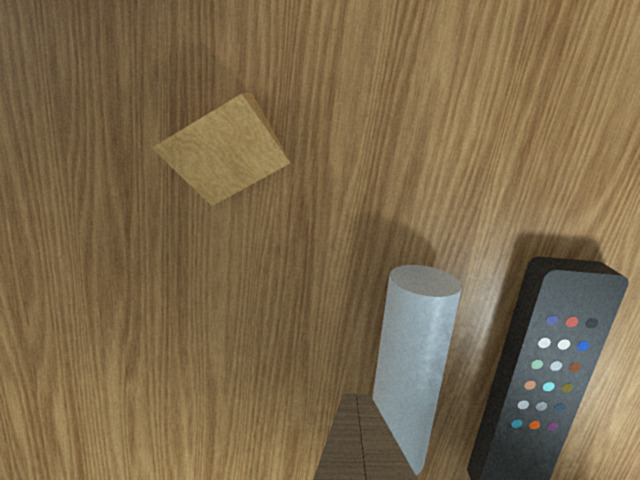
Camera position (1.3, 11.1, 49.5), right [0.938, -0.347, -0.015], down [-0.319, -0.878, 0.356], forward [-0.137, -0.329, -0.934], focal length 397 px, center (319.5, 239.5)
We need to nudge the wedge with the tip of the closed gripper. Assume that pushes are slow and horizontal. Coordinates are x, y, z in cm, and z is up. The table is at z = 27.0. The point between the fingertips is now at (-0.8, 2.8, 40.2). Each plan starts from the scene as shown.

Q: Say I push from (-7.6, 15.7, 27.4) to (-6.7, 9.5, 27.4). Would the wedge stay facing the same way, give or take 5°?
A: No.

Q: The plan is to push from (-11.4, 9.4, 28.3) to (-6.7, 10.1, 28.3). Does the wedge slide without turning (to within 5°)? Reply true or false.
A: true

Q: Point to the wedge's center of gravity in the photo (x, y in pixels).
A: (222, 144)

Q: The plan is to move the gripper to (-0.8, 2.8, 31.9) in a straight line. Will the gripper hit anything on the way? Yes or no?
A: No

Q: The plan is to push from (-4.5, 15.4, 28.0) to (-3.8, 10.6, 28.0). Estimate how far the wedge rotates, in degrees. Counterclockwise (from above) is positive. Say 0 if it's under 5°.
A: -32

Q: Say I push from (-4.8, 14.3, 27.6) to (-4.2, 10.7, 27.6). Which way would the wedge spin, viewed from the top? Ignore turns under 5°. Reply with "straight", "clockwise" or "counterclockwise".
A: clockwise
